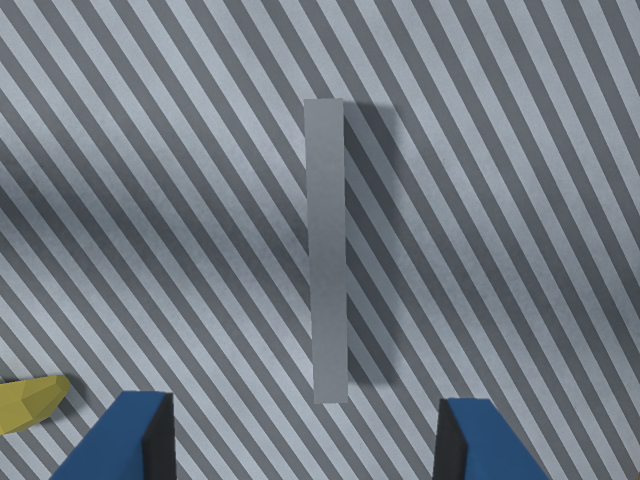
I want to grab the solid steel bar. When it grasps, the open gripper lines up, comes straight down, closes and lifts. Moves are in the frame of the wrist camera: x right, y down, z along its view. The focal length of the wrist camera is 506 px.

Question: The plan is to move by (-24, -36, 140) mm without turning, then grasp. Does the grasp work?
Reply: No

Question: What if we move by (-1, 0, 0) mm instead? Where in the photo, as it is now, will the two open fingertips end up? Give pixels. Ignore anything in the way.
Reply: (172, 440) and (431, 446)

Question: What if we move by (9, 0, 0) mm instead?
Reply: (220, 440) and (478, 446)

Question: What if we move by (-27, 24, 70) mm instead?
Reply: (155, 429) and (312, 432)

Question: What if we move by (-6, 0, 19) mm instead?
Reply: (173, 410) and (393, 415)

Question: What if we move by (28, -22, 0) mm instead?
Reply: (307, 338) and (565, 344)

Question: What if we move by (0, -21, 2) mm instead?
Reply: (178, 338) and (432, 344)
